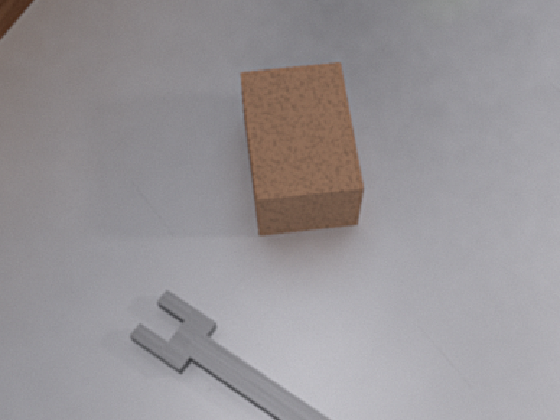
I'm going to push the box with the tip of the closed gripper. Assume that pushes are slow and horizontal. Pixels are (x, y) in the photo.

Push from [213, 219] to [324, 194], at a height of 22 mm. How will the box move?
It slides, and turns counterclockwise by about 25° (seen from above).
